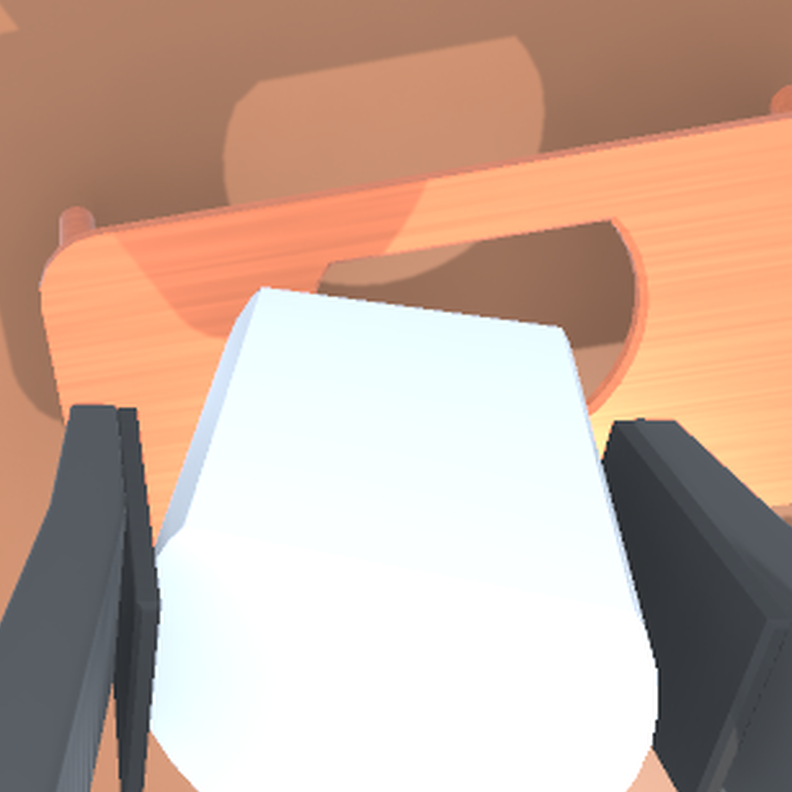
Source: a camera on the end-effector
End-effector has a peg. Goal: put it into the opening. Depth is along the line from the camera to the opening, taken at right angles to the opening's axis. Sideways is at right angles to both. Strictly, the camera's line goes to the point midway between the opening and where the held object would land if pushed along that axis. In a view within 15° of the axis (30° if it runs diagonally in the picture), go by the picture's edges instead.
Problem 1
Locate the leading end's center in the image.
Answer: (390, 395)

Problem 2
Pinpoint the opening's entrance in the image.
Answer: (472, 332)

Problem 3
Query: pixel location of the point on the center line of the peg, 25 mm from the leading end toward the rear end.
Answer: (385, 507)

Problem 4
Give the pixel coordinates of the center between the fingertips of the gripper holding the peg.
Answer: (357, 501)

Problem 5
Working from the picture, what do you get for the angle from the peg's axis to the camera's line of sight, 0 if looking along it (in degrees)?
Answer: 26°

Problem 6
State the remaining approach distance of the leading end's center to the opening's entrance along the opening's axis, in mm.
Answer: 16.2 mm

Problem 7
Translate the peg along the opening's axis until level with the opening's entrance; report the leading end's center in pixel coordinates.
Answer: (359, 331)

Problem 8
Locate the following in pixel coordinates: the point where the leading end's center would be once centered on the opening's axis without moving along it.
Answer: (515, 397)

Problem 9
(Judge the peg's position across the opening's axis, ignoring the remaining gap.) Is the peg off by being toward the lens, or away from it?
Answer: Toward the lens, 8.1 mm.

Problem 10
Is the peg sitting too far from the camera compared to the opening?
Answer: No

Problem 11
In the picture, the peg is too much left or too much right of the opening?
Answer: Too much left

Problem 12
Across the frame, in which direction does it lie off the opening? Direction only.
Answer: left

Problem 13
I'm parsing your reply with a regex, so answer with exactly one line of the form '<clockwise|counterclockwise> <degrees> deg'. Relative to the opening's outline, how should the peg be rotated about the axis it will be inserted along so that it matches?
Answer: counterclockwise 12 deg

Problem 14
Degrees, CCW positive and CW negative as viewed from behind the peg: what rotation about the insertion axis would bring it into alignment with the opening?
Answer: 12°

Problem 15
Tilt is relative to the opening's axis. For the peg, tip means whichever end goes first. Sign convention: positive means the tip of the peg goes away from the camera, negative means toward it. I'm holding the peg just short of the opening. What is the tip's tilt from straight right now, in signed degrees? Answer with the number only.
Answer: 12

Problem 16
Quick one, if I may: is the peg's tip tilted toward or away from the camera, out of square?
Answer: Away

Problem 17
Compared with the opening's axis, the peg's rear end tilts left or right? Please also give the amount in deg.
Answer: left, 11°

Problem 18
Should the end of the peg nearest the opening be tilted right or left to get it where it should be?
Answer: left
